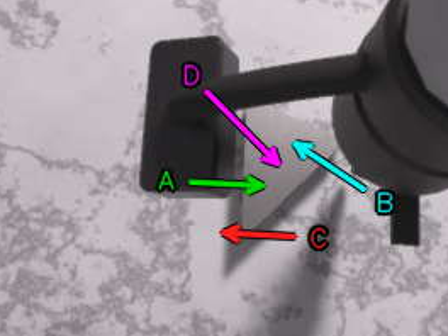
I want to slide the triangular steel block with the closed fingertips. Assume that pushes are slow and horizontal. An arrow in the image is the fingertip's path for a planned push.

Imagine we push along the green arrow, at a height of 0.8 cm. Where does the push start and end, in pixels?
From [191, 182] to [262, 185]

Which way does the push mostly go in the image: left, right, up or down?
right

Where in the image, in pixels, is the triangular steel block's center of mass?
[276, 161]

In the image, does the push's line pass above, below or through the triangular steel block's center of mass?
Below it

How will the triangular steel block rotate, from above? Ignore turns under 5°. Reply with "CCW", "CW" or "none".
CCW
